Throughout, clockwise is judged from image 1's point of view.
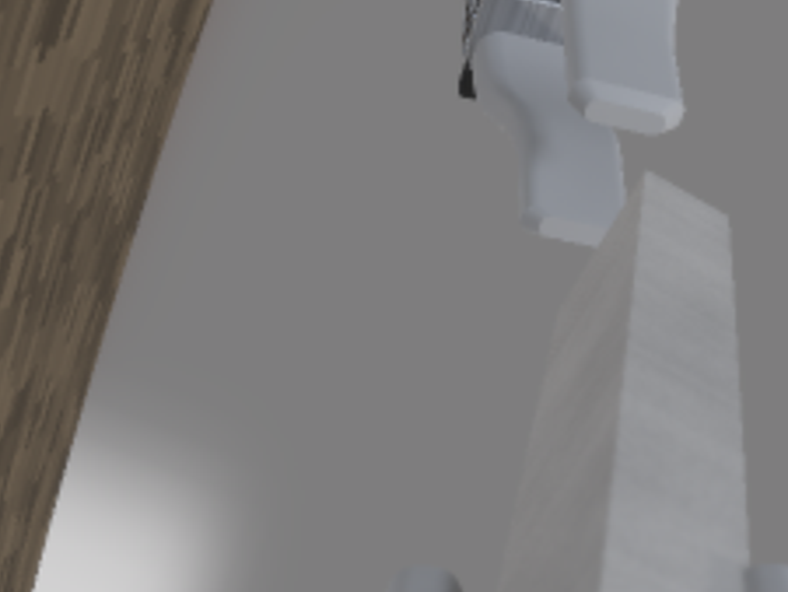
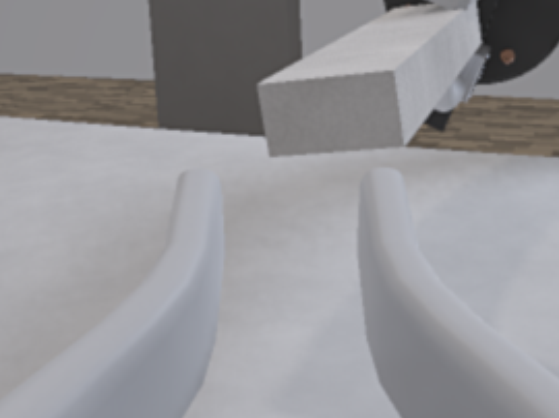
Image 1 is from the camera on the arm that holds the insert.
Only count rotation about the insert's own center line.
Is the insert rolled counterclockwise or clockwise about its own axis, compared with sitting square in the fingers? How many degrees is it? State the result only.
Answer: 30° clockwise
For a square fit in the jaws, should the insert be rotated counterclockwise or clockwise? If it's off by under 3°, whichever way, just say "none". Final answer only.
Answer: counterclockwise
